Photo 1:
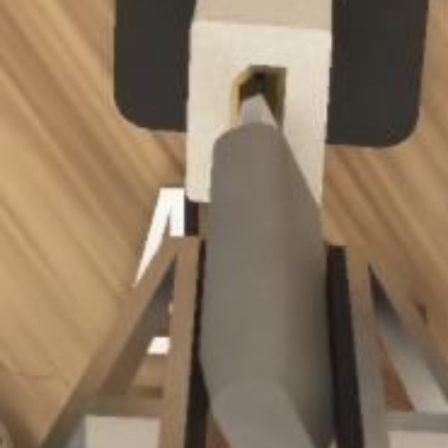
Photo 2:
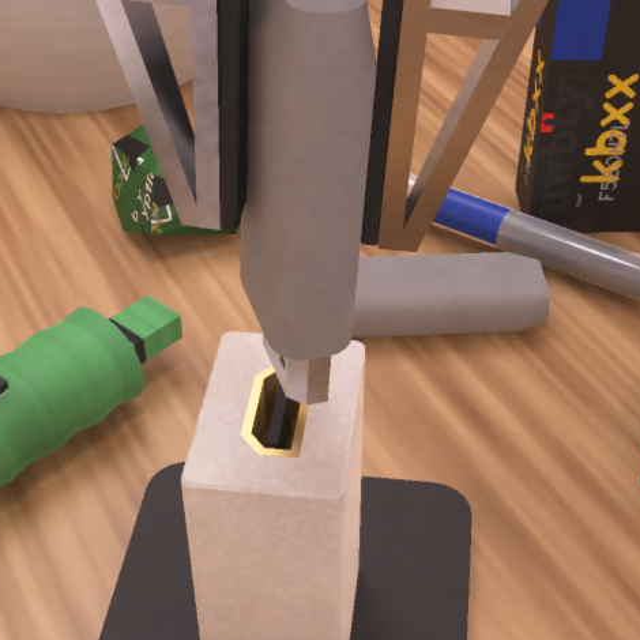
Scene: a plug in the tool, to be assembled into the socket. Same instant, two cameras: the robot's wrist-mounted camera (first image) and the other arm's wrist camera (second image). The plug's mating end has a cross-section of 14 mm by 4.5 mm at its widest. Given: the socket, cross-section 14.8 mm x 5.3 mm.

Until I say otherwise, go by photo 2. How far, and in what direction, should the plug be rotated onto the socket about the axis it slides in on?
25 degrees clockwise
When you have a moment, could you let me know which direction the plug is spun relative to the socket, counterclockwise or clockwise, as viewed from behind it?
Counterclockwise
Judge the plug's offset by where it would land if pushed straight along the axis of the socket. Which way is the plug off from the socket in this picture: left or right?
right
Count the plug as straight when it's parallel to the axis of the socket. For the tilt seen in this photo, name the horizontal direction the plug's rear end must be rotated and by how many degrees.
Left, 3°
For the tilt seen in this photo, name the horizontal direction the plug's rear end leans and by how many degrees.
Right, 3°
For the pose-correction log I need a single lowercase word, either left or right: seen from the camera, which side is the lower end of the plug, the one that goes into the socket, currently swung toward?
left
